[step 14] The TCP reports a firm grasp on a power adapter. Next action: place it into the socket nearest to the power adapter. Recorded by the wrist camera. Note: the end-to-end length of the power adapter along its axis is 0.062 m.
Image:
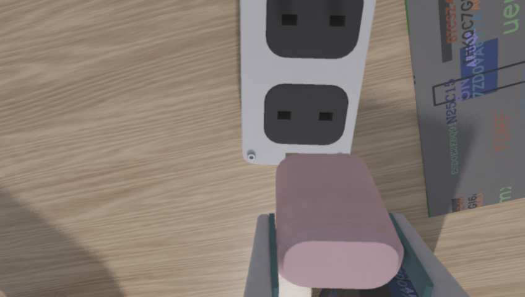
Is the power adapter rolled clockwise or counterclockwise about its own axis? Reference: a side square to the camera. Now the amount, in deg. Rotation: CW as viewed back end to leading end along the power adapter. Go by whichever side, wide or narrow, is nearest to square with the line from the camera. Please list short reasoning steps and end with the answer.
Across its leading end, its midline runs from (285, 155) to (347, 156)
Square to the camera, that would run from (285, 162) to (347, 149)
So it's rolled about 15° clockwise
Final answer: clockwise, 15 deg

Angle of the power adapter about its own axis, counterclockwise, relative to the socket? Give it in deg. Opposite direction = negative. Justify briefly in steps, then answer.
Across its leading end, its midline runs from (285, 155) to (347, 156)
Matched to the socket, that would run from (285, 155) to (347, 157)
So it's rolled about 1° counterclockwise
Final answer: 1

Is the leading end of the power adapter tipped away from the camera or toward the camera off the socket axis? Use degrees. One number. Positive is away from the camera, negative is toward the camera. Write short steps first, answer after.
If it were straight, the power adapter would be seen about 32° from end-on
It's seen about 32° from end-on
Its back end leans 32 - 32 = 0°
Final answer: 0

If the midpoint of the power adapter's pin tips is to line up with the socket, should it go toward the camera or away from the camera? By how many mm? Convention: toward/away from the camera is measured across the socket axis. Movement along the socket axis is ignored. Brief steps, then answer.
Leading end at (316, 156), socket at (305, 115)
Gap along the axis ≈ 32.9 mm
Pushed straight in, it lands at (309, 124)
Its miss has a component of 9.6 px away from the camera
Scale that way ≈ 1.69 px/mm
Offset = 9.6 / 1.69 = 5.7 mm
Final answer: toward, 5.7 mm
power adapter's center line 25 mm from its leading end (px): (323, 189)
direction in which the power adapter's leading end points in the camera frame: [0.03, -0.49, 0.87]
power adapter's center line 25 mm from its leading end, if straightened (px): (323, 189)
